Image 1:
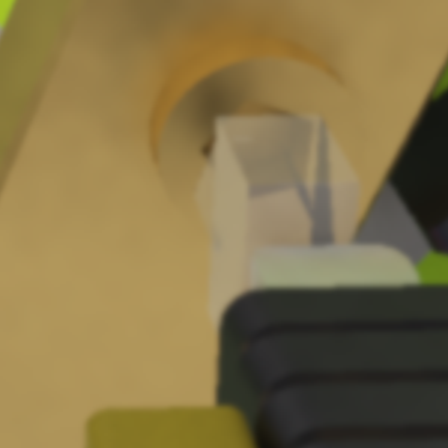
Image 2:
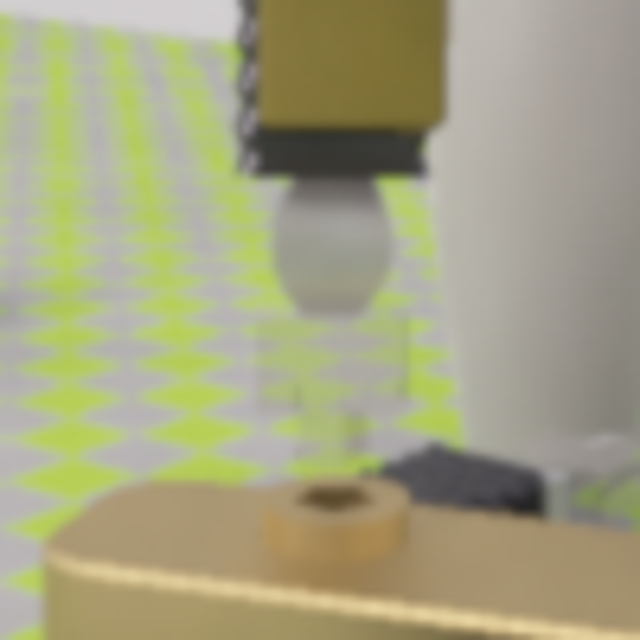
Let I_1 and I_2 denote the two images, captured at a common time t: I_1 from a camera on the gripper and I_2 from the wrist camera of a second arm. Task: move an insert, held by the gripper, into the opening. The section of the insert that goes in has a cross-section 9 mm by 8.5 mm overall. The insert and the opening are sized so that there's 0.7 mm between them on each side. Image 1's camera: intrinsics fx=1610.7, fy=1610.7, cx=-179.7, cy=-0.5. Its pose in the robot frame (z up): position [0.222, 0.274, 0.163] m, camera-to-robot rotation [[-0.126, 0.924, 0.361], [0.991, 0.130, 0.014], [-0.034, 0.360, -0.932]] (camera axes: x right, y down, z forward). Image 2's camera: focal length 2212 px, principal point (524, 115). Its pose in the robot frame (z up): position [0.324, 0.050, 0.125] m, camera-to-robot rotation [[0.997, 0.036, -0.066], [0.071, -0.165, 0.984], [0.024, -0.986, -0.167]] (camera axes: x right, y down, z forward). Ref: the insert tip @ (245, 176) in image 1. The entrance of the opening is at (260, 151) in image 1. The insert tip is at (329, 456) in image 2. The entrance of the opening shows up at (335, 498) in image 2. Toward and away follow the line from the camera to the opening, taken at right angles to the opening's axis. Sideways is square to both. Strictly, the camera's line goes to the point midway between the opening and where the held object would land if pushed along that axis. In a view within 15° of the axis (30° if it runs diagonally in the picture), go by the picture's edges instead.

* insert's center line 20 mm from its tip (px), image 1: (300, 297)
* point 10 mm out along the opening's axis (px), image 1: (286, 203)
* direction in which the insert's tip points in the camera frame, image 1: [0.03, -0.36, 0.93]
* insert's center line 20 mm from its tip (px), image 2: (330, 302)
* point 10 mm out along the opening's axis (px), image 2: (336, 423)
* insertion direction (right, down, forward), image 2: [-0.02, 0.99, 0.17]
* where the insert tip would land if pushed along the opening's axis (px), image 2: (328, 506)
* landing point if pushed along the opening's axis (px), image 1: (230, 143)
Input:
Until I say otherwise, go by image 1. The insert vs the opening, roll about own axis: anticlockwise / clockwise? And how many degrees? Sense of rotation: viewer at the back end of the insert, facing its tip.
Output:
21.5° anticlockwise
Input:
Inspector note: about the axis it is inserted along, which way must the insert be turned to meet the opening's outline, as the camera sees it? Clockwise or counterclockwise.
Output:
clockwise
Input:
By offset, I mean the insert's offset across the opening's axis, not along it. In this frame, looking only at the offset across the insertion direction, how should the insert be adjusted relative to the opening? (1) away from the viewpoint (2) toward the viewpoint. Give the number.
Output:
1
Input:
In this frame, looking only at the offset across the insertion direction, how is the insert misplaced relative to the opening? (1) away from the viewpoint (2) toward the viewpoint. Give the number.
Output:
2
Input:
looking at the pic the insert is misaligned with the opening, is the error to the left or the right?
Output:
to the left
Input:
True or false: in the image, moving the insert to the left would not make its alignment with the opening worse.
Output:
False
